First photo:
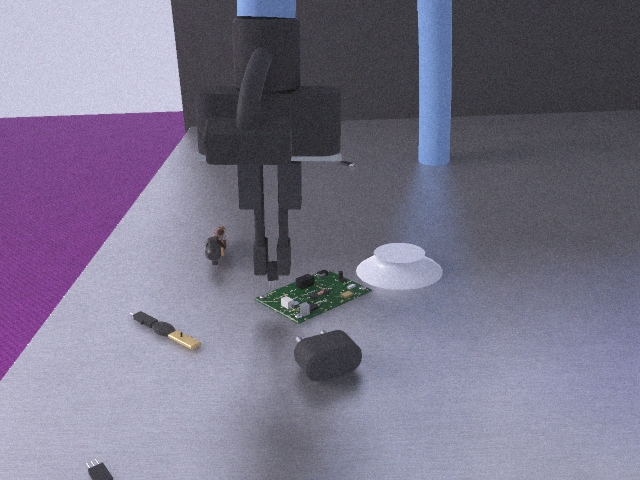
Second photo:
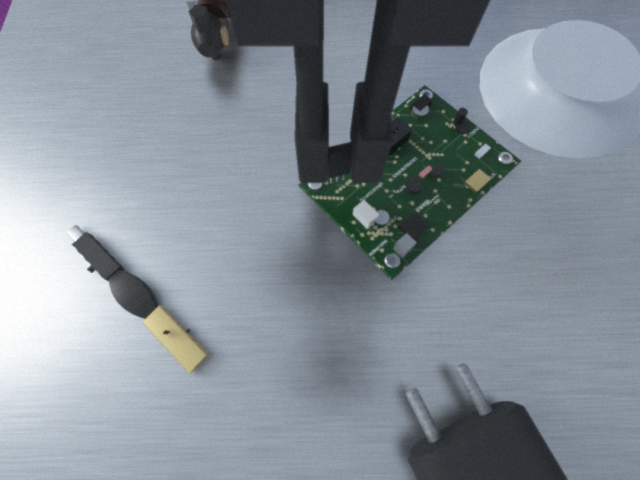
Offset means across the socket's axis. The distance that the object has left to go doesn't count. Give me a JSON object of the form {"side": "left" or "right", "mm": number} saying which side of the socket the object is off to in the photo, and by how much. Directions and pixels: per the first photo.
{"side": "left", "mm": 27.1}

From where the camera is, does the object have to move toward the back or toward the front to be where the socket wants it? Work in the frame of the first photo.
back

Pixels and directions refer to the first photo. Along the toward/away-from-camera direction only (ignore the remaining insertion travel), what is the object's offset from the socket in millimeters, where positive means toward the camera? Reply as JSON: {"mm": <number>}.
{"mm": 24.4}

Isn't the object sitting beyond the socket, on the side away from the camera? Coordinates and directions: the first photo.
No

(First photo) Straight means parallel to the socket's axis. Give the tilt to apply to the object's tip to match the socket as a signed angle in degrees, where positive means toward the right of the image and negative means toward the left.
+2°

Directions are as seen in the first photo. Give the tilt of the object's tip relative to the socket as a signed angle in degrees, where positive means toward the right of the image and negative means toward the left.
-2°

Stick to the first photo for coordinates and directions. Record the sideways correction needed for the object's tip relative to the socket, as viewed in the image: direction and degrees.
Right, 2°

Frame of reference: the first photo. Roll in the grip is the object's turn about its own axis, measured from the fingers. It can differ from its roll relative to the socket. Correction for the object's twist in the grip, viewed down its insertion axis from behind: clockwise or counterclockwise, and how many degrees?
Clockwise 15°

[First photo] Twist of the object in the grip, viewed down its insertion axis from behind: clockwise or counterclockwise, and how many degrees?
Counterclockwise 15°

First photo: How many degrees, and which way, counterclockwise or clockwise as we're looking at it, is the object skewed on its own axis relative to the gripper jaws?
15 degrees counterclockwise

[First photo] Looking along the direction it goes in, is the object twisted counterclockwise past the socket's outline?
No.

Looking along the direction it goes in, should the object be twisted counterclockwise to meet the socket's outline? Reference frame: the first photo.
Yes.

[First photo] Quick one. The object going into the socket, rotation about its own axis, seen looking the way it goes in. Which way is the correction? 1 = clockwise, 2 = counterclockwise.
2
